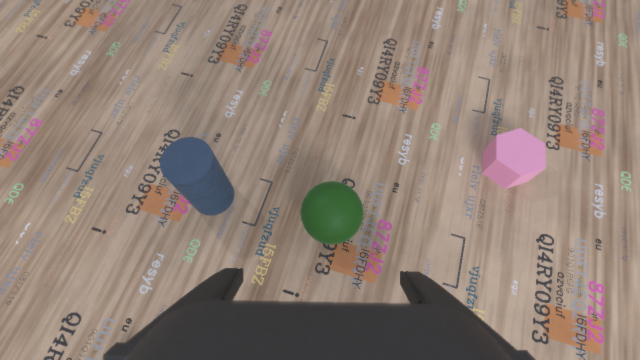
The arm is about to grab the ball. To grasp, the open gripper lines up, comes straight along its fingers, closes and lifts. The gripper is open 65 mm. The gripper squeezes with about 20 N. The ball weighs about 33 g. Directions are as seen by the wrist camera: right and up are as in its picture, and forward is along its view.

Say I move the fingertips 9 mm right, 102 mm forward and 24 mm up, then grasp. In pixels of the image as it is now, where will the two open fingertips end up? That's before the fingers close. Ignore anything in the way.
[287, 201] and [380, 203]

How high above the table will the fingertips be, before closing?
46 mm

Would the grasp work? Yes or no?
No

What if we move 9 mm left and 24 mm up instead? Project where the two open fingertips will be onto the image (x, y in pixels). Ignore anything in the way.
[222, 217] and [378, 219]

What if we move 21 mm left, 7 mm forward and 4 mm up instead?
[198, 261] and [347, 263]

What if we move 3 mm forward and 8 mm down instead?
[245, 290] and [398, 293]

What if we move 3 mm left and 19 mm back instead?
[225, 287] and [402, 290]

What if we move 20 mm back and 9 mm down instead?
[232, 314] and [411, 317]

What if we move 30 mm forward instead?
[256, 258] and [386, 261]

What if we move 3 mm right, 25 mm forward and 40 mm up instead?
[259, 178] and [393, 180]
